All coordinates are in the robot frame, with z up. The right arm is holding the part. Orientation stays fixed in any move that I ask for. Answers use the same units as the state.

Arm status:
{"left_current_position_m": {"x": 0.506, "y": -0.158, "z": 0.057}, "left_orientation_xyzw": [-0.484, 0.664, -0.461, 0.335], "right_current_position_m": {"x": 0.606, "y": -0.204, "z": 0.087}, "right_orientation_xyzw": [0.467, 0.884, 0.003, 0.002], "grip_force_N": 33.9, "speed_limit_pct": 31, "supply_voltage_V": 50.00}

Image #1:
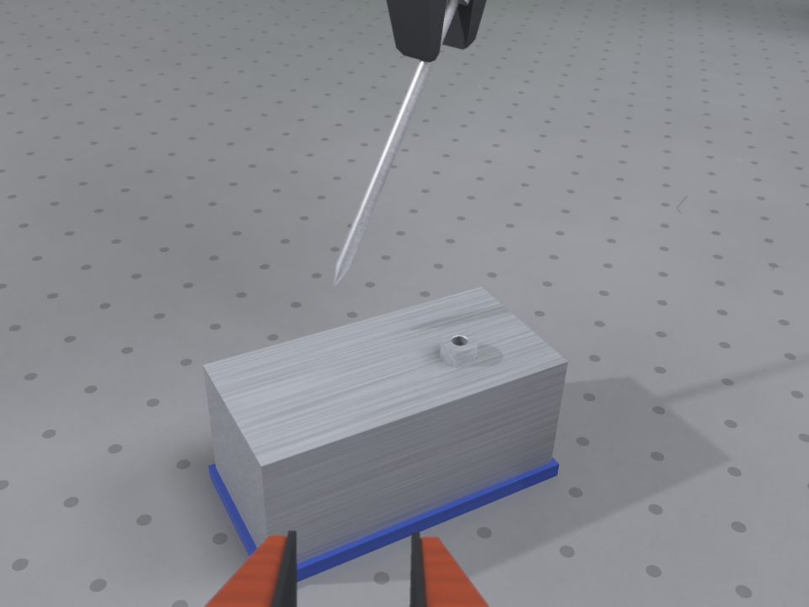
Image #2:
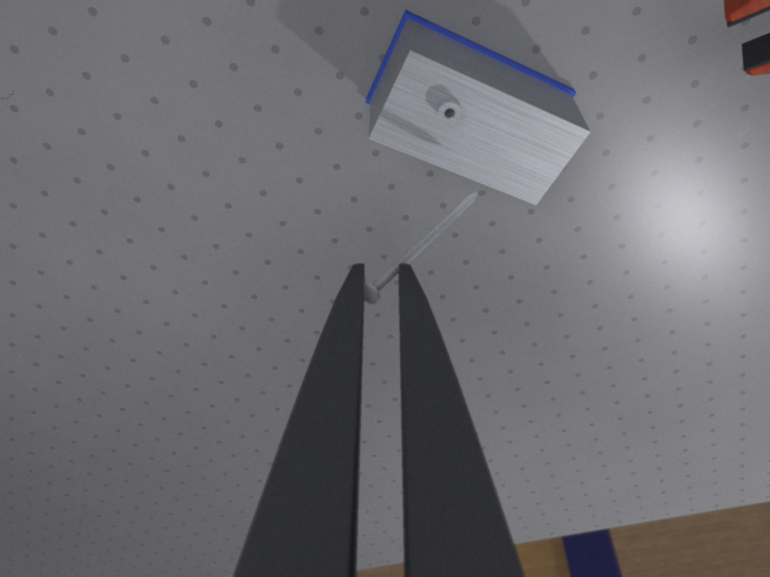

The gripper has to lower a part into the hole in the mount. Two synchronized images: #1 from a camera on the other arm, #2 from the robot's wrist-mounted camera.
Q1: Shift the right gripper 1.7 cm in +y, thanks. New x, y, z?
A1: {"x": 0.606, "y": -0.187, "z": 0.087}
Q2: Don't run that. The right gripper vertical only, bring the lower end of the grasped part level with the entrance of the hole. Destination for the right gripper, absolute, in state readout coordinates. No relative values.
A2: {"x": 0.606, "y": -0.204, "z": 0.079}
